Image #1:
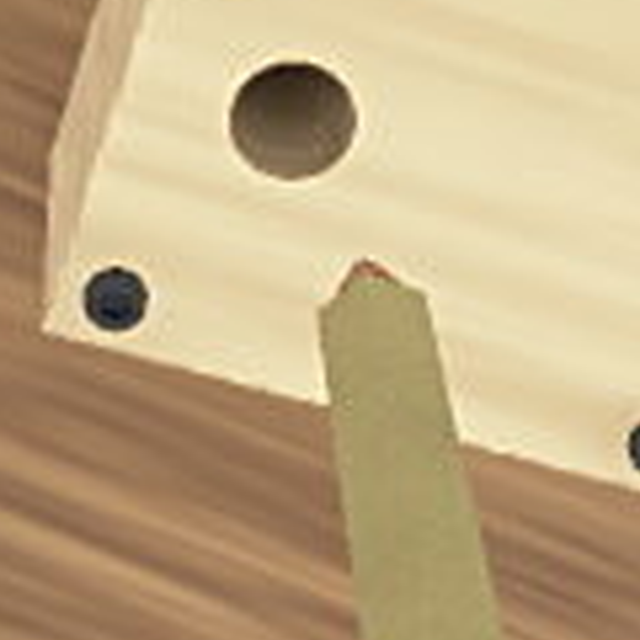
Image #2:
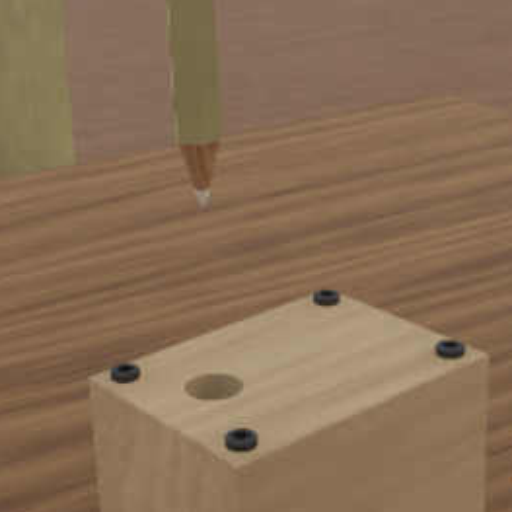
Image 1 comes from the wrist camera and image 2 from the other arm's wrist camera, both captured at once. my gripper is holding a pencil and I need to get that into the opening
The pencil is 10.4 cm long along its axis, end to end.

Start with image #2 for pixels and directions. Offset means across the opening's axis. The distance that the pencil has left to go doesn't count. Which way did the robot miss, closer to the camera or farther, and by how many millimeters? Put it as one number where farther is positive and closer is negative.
+4.4 mm

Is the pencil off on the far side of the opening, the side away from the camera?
Yes

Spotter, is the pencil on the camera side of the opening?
No
